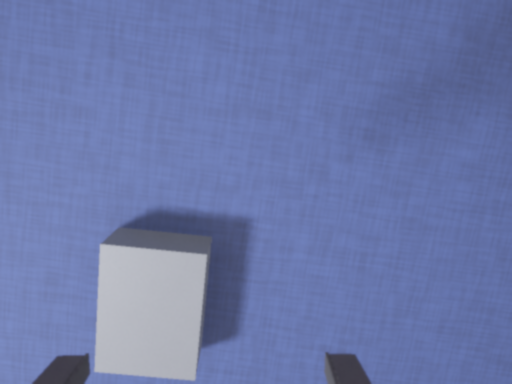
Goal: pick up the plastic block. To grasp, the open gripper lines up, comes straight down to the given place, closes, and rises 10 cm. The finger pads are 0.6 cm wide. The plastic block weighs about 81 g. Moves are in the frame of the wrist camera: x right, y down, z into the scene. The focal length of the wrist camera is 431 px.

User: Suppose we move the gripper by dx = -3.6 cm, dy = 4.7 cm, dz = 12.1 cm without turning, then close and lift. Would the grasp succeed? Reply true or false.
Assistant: false
